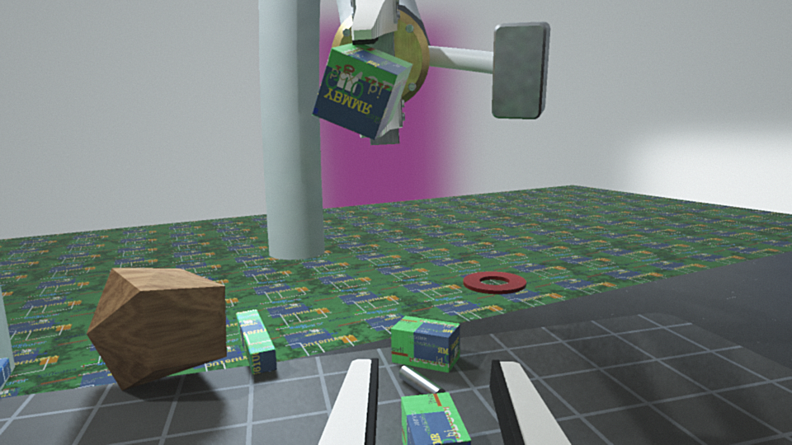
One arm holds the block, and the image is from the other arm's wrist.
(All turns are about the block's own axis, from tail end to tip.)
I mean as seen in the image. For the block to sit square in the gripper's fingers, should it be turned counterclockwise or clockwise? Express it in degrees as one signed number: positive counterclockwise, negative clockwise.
24
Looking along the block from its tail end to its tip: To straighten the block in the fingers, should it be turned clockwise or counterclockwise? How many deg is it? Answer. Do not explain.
Clockwise, 24°
